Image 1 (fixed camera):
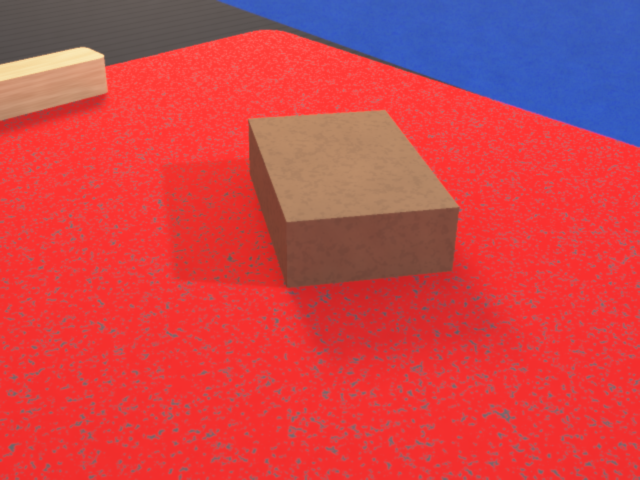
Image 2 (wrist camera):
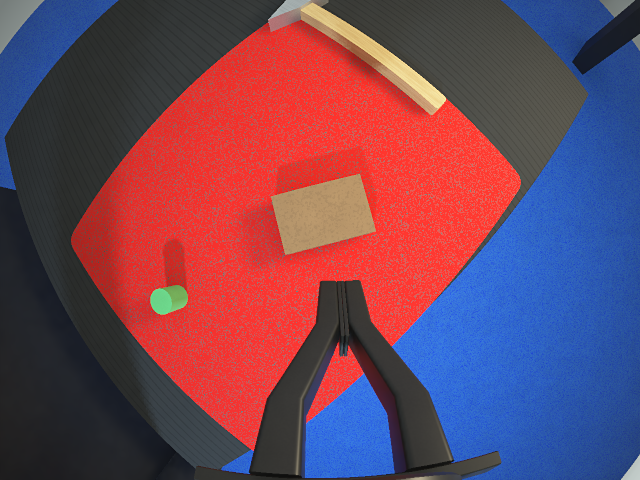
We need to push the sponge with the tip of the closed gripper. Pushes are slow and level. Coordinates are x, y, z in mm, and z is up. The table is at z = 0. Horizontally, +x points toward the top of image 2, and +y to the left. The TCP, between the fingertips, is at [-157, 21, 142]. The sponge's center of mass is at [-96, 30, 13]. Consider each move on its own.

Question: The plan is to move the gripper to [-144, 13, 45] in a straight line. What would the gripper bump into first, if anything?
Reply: Nothing

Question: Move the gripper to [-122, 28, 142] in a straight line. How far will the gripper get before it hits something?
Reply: All the way

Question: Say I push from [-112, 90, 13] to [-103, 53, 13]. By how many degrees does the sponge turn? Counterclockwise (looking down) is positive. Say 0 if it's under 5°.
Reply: 0
